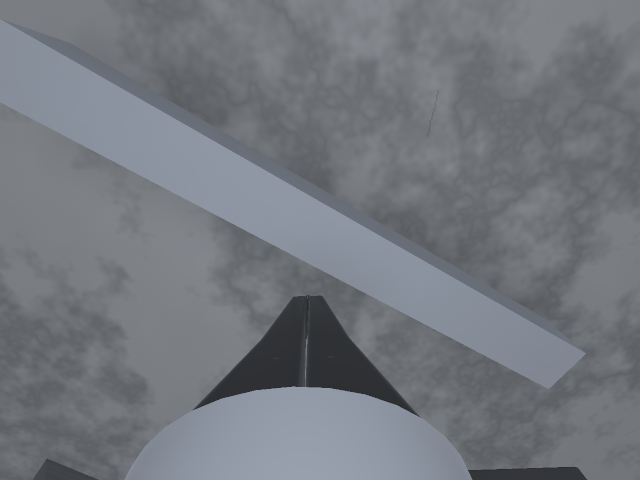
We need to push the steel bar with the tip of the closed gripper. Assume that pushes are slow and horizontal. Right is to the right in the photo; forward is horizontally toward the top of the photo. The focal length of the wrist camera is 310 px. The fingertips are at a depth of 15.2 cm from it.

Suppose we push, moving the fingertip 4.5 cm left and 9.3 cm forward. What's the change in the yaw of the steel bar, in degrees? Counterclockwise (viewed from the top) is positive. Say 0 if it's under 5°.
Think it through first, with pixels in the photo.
The push goes from (308, 301) to (188, 93).
In the photo, it goes mostly up.
The center of mass is at (333, 233).
The push's line passes left of the center of mass.
Pushing up, left of the center of mass, turns it clockwise.
Answer: -14

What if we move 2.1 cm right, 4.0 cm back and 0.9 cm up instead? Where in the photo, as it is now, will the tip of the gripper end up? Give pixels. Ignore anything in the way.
(350, 379)

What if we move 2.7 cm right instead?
(363, 301)
